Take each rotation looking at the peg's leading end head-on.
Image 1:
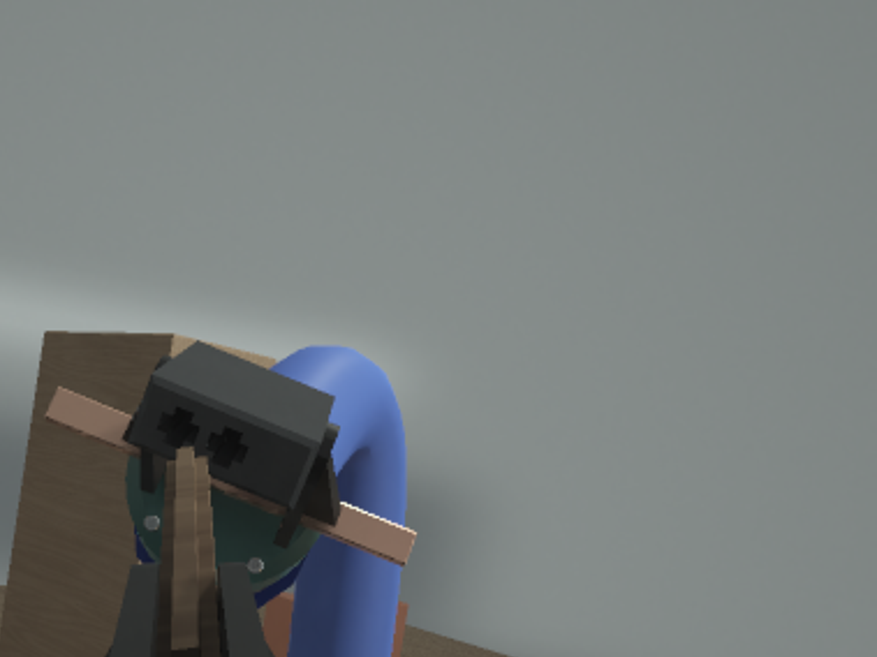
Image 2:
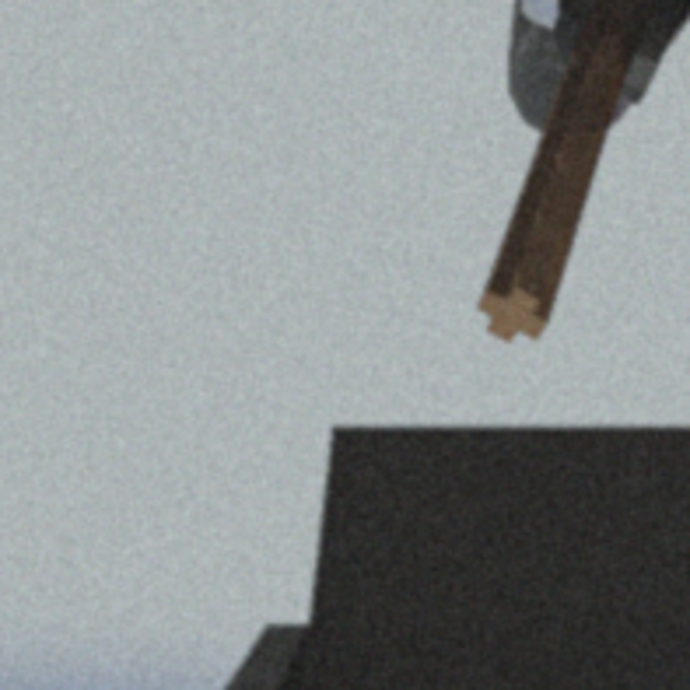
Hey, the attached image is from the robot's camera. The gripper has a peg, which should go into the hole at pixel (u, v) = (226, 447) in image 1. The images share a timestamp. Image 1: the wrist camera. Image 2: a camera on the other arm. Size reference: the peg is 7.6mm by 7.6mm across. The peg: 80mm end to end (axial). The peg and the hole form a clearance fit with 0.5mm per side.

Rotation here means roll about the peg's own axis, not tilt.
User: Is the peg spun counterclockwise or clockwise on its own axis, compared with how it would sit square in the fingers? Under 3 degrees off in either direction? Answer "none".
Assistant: clockwise
